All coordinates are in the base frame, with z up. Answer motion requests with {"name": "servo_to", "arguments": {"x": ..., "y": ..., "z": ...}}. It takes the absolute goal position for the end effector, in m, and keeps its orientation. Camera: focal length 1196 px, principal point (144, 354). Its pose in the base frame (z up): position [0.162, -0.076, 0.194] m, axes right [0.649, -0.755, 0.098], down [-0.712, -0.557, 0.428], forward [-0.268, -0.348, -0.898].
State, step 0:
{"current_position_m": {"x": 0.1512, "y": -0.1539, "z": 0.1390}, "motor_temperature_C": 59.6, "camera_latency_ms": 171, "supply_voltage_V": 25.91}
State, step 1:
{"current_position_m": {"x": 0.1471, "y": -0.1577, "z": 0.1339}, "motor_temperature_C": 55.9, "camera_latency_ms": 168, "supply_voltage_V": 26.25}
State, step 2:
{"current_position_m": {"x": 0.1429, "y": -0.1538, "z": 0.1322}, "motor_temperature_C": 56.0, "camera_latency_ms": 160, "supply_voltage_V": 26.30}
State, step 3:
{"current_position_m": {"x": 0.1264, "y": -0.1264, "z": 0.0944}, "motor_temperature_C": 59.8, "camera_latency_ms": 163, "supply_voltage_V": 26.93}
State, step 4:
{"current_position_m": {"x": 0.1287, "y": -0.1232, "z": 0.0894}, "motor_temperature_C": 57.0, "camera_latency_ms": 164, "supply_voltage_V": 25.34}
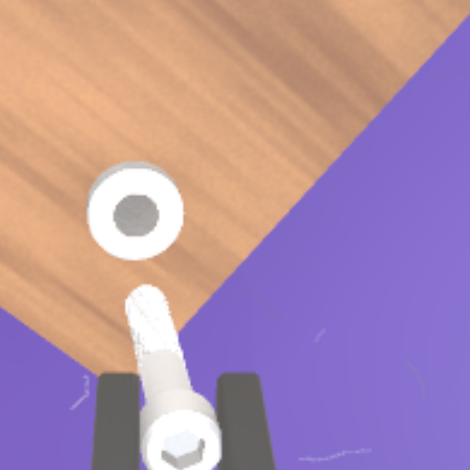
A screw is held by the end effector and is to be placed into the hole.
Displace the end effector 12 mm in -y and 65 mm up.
{"name": "servo_to", "arguments": {"x": 0.1287, "y": -0.1352, "z": 0.1544}}

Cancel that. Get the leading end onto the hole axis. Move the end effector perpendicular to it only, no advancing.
{"name": "servo_to", "arguments": {"x": 0.1306, "y": -0.1235, "z": 0.0894}}

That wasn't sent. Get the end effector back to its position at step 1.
{"name": "servo_to", "arguments": {"x": 0.1471, "y": -0.1577, "z": 0.1339}}
